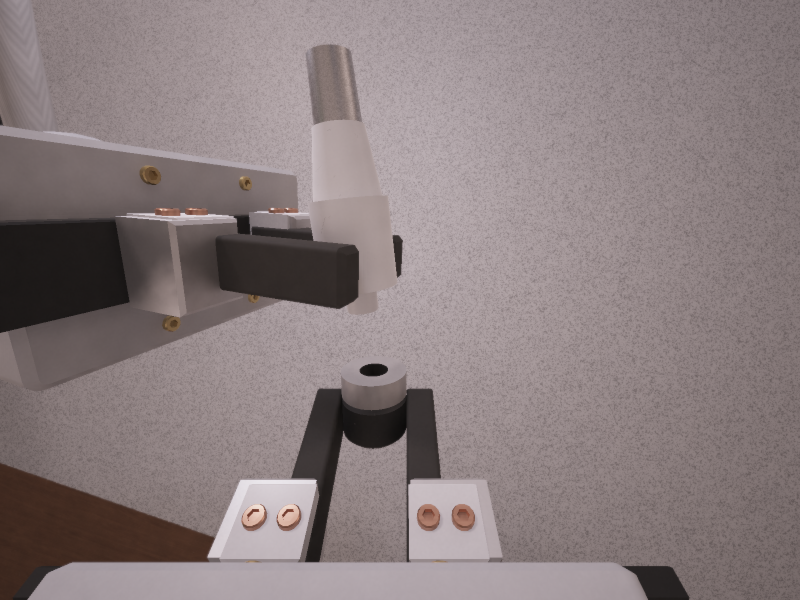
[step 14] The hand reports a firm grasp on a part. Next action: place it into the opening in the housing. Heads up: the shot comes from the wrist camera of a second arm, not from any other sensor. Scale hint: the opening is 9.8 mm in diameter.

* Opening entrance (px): (373, 369)
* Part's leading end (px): (363, 310)
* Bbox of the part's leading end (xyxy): [348, 305, 378, 314]
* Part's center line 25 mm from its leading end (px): (351, 224)
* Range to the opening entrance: 11.9 cm
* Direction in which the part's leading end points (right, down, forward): [0.10, 0.97, 0.24]
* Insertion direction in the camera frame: [0.00, 0.97, 0.25]
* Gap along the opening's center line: 24 mm
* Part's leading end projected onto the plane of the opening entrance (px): (365, 384)
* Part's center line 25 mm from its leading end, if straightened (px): (360, 223)
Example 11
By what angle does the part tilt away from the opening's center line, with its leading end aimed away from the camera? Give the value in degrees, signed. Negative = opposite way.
-1
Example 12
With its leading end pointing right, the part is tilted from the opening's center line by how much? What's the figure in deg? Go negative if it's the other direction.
6
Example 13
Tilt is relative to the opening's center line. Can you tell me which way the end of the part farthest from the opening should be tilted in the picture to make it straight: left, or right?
Right
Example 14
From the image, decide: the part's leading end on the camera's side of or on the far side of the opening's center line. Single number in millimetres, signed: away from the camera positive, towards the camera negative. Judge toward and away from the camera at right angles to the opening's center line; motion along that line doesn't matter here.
-9
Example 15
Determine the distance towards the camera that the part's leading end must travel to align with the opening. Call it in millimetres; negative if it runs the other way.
-9
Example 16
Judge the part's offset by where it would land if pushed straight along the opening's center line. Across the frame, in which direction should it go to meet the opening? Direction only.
right
